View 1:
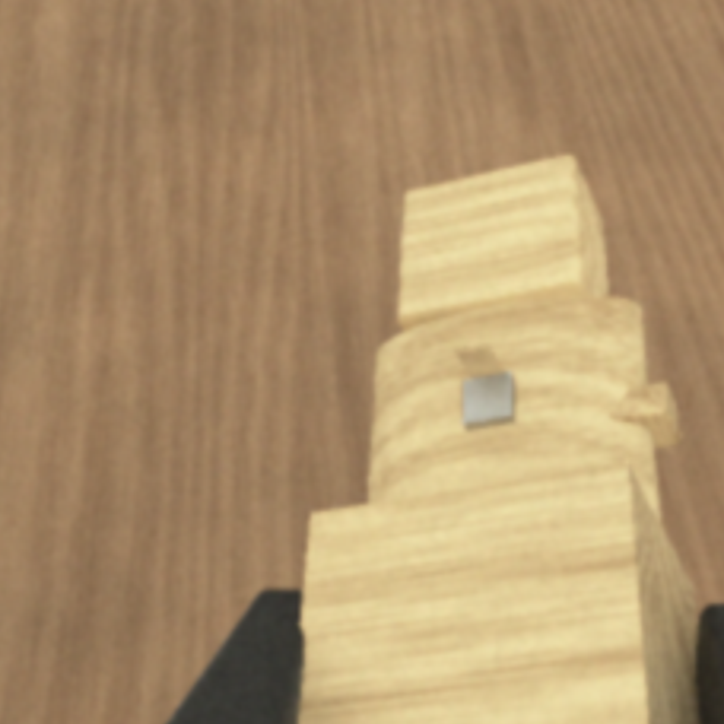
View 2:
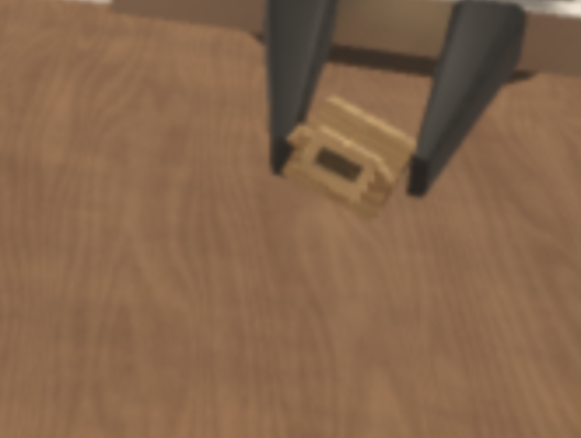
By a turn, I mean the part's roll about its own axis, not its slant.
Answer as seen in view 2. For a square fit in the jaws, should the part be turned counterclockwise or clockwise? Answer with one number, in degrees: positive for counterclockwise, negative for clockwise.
20

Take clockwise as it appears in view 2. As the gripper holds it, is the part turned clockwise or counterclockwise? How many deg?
20° clockwise

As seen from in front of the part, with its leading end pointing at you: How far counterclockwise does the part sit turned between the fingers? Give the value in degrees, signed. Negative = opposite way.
-20
